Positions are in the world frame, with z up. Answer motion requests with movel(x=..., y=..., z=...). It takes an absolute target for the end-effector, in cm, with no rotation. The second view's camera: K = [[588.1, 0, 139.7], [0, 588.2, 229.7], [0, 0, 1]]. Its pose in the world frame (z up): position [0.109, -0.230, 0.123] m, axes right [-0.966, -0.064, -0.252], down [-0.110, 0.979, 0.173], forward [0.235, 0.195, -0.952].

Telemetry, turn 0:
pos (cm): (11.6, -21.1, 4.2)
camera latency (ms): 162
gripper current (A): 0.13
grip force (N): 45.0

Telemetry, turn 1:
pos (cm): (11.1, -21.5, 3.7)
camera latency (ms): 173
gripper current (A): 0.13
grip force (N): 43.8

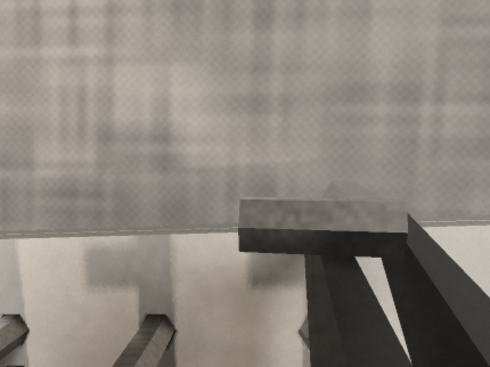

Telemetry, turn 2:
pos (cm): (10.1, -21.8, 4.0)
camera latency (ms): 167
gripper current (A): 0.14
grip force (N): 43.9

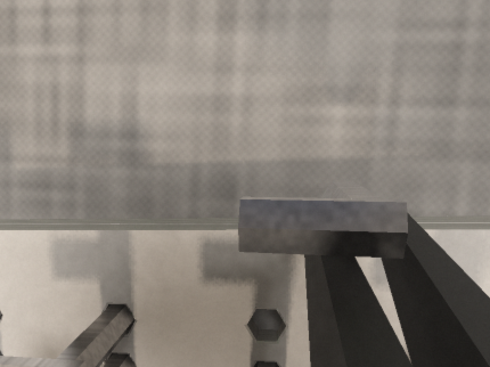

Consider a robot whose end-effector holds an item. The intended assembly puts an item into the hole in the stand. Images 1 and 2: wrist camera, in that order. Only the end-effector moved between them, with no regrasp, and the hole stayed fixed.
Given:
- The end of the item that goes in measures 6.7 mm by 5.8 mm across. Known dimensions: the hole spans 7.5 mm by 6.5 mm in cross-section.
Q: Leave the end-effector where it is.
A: movel(x=10.1, y=-21.8, z=4.0)
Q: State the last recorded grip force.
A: 43.9 N
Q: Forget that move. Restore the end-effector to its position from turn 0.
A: movel(x=11.6, y=-21.1, z=4.2)
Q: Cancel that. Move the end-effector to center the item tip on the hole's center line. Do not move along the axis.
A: movel(x=11.1, y=-19.1, z=4.0)
